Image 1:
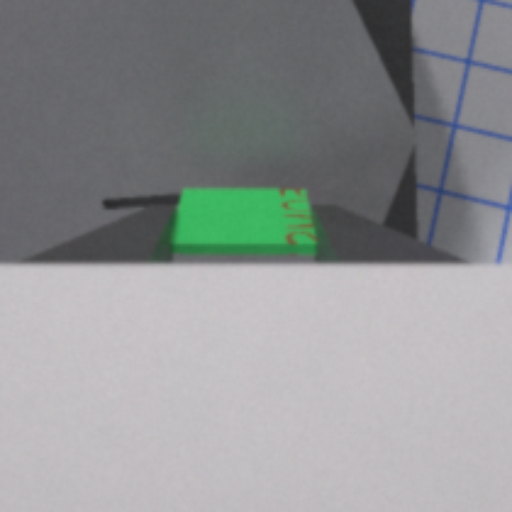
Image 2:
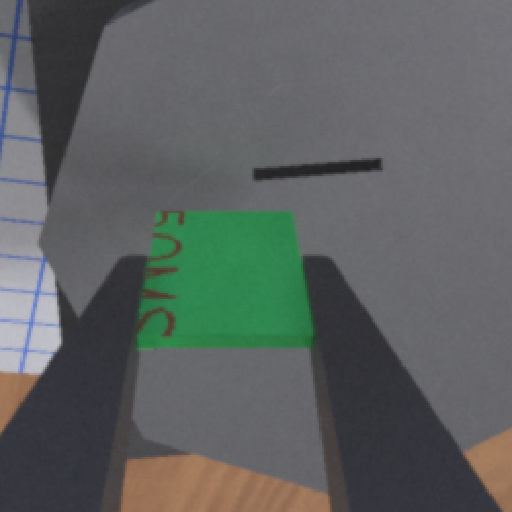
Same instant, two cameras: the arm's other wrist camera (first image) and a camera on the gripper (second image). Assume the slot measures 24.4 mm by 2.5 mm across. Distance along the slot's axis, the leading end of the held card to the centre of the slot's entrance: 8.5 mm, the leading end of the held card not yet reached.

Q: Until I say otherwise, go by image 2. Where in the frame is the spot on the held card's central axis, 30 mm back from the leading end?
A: [225, 332]

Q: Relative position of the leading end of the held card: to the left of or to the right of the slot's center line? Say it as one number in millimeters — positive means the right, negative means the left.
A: -18

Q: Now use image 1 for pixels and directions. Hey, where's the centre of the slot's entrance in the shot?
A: [160, 200]

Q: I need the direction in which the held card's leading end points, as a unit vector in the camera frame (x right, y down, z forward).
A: [0.00, -0.20, 0.98]

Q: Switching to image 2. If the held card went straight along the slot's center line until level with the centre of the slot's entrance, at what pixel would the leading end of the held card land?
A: [224, 196]

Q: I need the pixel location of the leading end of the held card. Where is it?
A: [224, 215]

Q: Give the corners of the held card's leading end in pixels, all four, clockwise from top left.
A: [156, 210], [292, 210], [292, 220], [156, 221]

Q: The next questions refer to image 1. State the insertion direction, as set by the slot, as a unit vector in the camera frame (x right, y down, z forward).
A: [0.00, -0.32, 0.95]

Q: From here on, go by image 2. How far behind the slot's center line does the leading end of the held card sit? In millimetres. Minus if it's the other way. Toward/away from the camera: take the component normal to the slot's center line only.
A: 2

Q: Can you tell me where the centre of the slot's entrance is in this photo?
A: [317, 169]

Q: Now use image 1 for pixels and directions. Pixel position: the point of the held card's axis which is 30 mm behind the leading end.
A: [243, 244]

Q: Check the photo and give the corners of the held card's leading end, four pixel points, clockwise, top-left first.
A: [183, 188], [304, 188], [304, 199], [183, 198]

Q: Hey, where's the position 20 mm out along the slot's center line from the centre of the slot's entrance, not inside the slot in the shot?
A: [151, 243]

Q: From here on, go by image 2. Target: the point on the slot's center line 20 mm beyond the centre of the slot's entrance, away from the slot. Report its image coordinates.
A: [332, 214]

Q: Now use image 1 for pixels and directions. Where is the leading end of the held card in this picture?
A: [244, 193]

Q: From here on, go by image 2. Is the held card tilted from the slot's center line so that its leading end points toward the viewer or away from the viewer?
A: toward

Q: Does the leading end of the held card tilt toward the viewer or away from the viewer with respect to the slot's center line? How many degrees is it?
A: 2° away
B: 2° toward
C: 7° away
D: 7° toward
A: D

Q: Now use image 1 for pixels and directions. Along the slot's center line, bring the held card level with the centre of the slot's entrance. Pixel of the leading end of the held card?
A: [244, 177]

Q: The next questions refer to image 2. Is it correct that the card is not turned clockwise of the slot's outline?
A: No

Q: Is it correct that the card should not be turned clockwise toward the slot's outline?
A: Yes

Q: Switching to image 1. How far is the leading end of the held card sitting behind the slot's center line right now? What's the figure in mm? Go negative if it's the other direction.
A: -7

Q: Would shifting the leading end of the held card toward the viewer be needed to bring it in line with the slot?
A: no
